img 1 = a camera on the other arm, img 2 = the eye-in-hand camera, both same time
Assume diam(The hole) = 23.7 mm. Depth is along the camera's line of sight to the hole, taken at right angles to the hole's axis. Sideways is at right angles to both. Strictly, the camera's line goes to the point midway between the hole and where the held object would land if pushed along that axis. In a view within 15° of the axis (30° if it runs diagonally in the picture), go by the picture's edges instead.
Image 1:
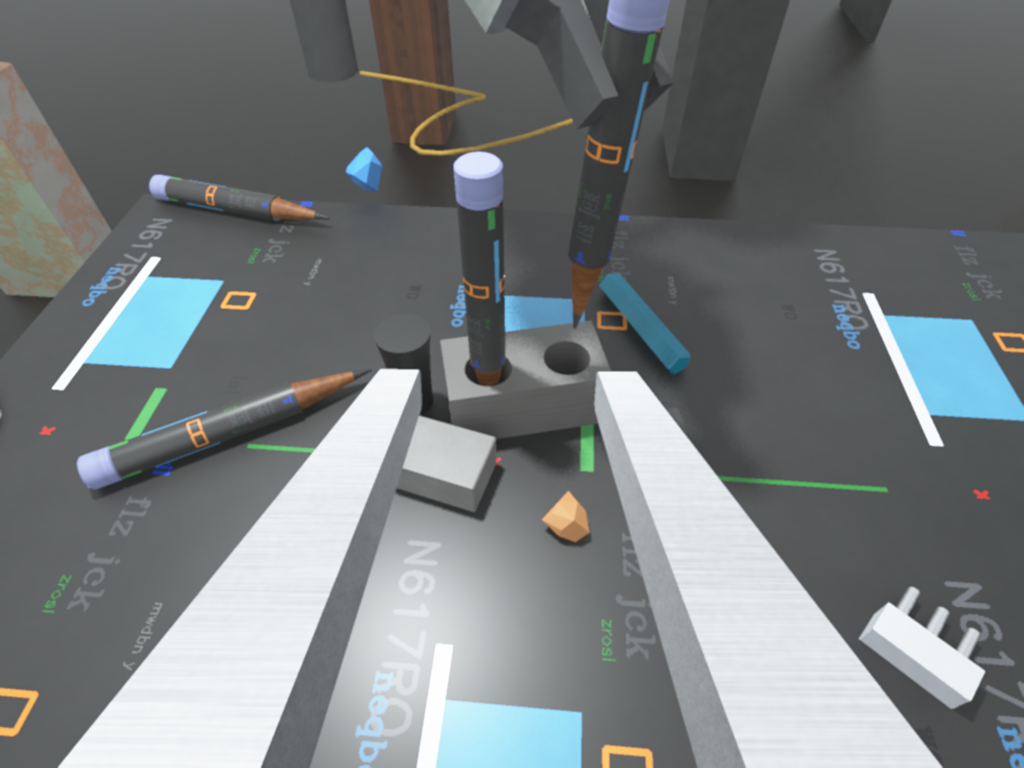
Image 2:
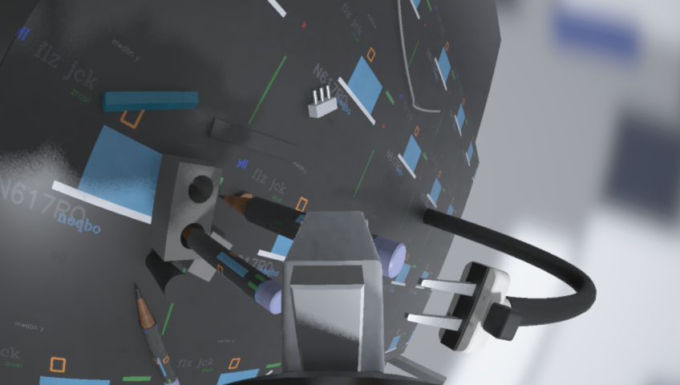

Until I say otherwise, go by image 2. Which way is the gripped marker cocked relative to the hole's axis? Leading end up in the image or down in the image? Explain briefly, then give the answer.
Leading end at (219, 195)
50 mm back along its center line: (262, 212)
If it were straight, that would be at (260, 217)
The difference has a component of 5.1 px up in the image
At about 1.55 px/mm, that's 5.1 / 1.55 = 3.3 mm
Its tail end leans asin(3.3 / 50) = 4° that way, so its leading end points down in the image
=> Down
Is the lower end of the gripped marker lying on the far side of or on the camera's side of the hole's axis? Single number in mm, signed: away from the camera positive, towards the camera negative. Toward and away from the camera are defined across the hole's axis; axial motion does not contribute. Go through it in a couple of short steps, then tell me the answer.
Image 2: leading end at (219, 195), hole at (201, 189)
Image 1: leading end at (574, 327), hole at (566, 357)
Let g be the gap along the axis, d the offset away from image 2's camera, and s the offset downward in image 2
s ≈ -2.5 mm
In image 2 it looks 14.5 mm out along the axis: 0.54 g + 0.84 d + 0.01 s = 14.5
In image 1 it looks 14.7 mm out along the axis: 0.69 g - 0.73 d + 0.02 s = 14.7
Solving: g = 23.6 mm, d = 2.1 mm
=> +2.1
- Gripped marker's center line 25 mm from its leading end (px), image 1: (582, 286)
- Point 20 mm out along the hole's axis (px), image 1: (569, 329)
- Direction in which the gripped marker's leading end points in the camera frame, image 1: [-0.06, 0.64, 0.76]
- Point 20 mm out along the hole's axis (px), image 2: (213, 196)
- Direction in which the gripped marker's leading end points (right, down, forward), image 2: [-0.81, -0.20, 0.55]
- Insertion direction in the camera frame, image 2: [-0.79, -0.26, 0.56]
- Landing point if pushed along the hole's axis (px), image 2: (204, 187)
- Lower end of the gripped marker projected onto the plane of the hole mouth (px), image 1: (571, 361)
